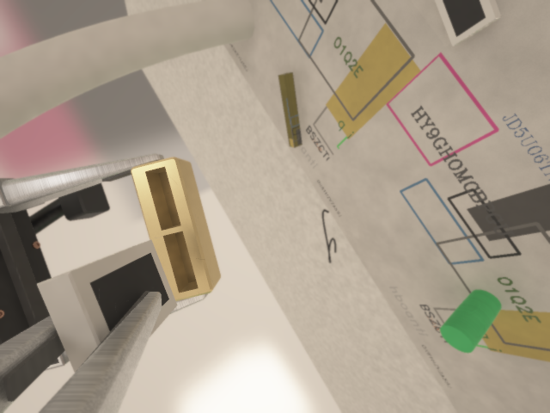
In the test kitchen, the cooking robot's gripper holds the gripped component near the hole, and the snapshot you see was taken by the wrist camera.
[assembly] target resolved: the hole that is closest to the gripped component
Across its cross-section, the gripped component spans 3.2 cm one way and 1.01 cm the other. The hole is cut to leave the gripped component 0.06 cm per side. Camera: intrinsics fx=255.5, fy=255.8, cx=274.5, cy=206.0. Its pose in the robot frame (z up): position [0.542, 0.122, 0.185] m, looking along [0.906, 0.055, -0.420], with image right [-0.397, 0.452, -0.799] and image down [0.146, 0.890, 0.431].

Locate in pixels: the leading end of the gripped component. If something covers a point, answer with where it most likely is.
(154, 275)
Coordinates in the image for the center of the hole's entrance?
(180, 262)
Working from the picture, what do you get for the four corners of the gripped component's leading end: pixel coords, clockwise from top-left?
(132, 247), (151, 240), (176, 303), (158, 310)
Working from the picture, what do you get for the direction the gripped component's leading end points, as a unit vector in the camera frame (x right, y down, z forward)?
[0.01, -0.07, 1.00]
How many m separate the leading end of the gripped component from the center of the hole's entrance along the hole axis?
0.026 m
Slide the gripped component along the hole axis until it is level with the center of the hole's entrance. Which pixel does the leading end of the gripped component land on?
(177, 260)
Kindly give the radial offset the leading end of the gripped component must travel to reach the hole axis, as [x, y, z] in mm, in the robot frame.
[-0.5, 1.9, -1.1]
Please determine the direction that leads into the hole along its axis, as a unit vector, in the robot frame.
[0.89, 0.00, -0.46]
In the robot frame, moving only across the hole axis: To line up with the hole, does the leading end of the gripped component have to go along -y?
no
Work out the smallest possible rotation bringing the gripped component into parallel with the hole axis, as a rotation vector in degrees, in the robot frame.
[0, 0, 0]
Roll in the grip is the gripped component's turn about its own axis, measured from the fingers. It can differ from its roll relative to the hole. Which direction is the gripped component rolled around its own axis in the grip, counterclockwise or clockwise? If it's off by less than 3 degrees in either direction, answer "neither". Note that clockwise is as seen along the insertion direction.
counterclockwise
